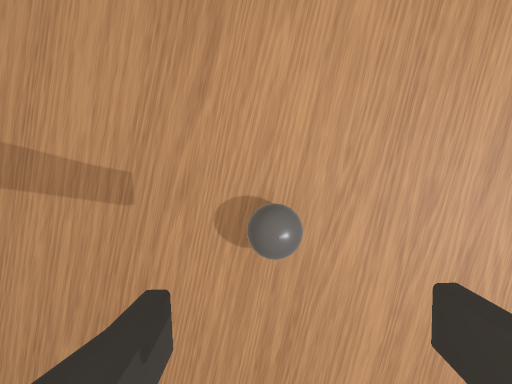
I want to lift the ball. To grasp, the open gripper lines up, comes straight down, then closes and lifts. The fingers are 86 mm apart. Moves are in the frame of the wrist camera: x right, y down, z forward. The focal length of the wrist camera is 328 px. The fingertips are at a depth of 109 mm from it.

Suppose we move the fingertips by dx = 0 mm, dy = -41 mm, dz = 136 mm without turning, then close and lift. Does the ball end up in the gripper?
No.

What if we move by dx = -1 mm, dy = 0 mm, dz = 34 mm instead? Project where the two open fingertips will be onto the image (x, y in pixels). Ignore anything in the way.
(189, 290) and (387, 286)
